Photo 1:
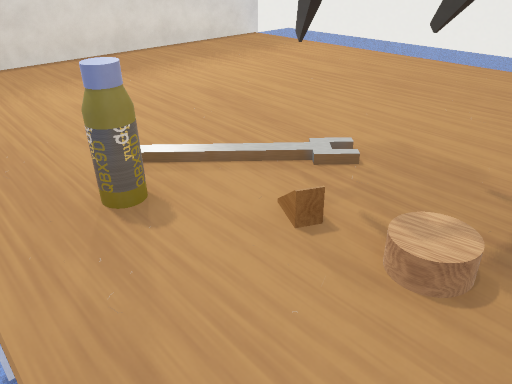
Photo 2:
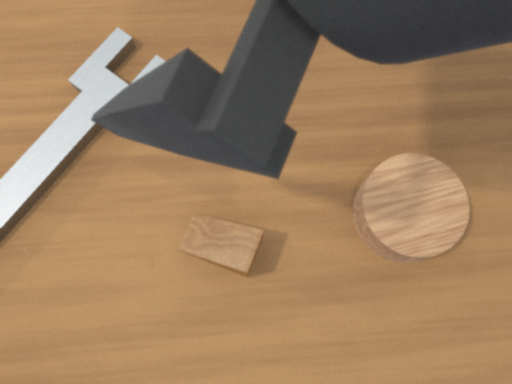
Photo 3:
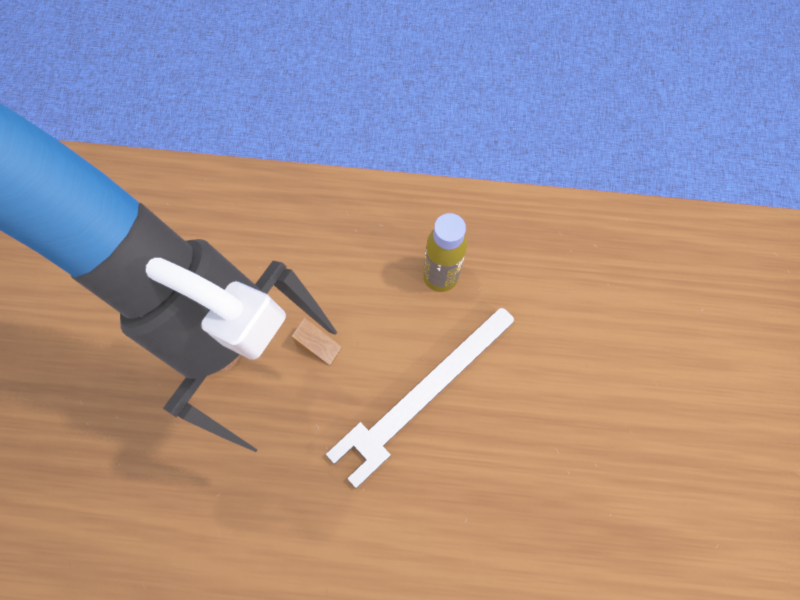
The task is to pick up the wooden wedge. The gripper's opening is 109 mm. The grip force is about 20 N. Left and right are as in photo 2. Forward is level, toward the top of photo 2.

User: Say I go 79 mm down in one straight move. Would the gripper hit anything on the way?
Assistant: No.
